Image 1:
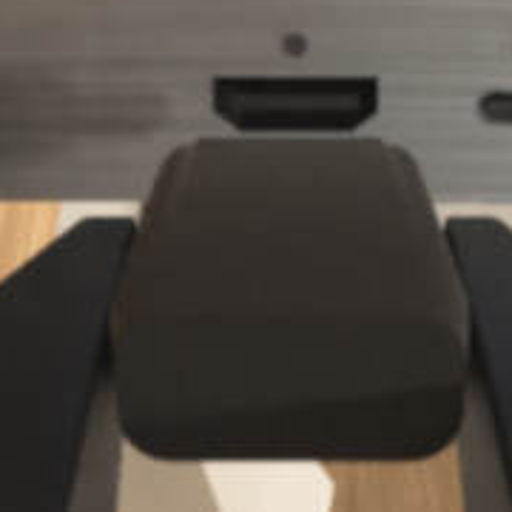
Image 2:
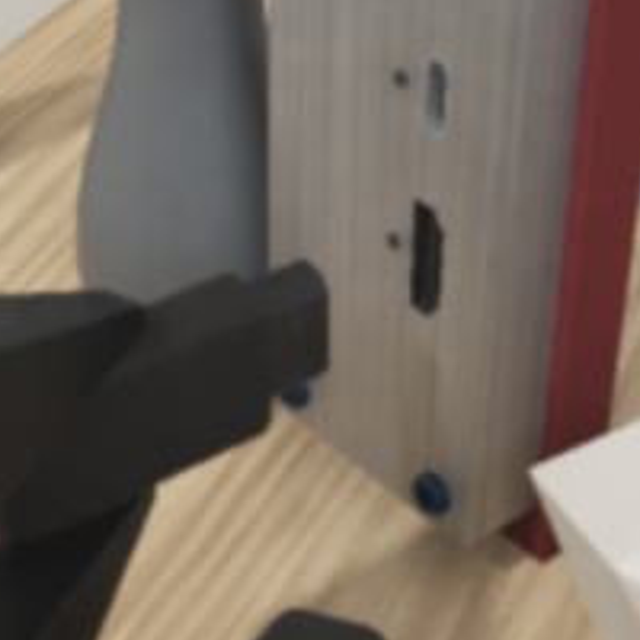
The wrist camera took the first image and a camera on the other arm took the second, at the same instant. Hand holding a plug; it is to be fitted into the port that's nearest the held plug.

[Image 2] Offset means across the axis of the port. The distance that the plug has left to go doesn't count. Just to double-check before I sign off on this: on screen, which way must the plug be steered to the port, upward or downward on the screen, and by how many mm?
Upward, 0.8 mm
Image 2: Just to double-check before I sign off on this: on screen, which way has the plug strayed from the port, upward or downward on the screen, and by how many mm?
Downward, 0.8 mm
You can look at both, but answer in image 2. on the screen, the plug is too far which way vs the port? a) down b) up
a
